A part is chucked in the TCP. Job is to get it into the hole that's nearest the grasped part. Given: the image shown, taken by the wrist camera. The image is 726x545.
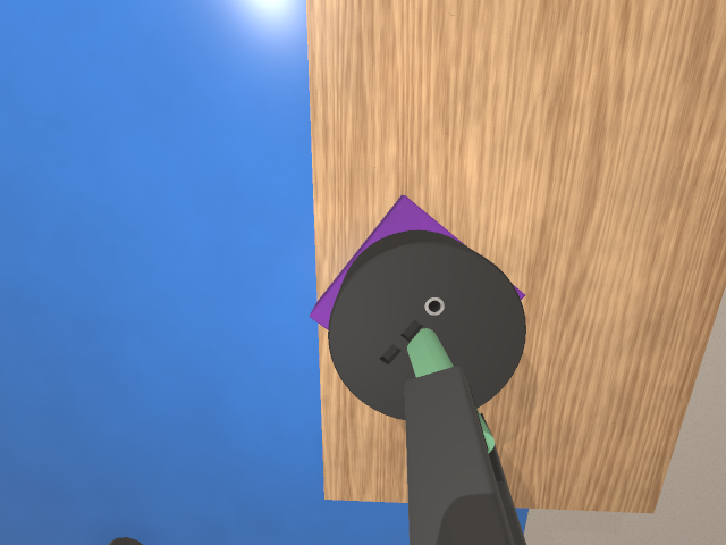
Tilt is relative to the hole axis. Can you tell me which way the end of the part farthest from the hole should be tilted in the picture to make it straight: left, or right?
Left

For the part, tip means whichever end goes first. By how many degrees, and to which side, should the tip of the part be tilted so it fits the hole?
4.1° to the right

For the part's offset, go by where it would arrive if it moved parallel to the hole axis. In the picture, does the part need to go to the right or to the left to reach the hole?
It needs to go to the left.

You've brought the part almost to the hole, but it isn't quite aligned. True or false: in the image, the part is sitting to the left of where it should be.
False

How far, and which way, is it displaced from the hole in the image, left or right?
3.1 mm right

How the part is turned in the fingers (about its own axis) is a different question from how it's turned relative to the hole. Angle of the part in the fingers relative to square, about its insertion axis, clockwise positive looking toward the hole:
-27.4°

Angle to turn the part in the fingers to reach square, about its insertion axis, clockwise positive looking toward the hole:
+27.4°

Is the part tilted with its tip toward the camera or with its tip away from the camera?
It's tilted 3.0° with its tip toward the camera.

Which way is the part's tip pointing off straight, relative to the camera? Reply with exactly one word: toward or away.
toward

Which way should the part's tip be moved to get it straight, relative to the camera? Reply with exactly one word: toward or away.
away

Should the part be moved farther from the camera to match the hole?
Yes

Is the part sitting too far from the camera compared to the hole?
No

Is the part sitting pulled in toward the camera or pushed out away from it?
Pulled in toward the camera, 1.4 mm.
